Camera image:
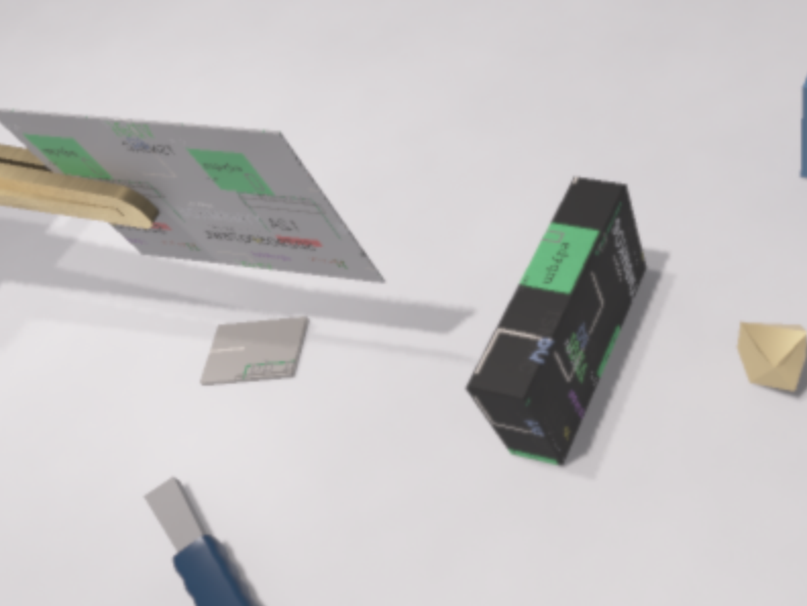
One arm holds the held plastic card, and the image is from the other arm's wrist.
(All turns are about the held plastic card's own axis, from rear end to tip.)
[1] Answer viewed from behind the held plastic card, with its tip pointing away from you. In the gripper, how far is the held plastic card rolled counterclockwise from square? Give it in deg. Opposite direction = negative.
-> 2

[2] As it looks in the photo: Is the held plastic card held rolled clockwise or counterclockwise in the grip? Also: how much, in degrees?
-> 2° clockwise

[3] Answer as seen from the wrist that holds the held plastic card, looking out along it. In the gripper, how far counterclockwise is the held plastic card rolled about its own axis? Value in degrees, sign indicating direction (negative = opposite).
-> 2

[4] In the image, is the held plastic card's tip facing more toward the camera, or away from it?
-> Toward
